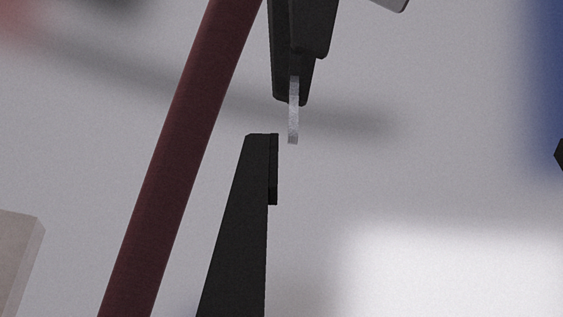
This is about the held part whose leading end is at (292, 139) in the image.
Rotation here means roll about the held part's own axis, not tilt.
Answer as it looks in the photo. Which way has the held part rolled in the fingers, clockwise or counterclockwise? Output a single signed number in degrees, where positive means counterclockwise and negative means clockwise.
+15
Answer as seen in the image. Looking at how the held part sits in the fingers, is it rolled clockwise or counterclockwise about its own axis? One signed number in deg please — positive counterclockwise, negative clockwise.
+15
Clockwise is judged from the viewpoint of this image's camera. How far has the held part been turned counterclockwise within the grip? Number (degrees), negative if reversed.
+15
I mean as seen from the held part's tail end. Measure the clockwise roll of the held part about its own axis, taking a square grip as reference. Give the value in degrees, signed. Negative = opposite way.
+15
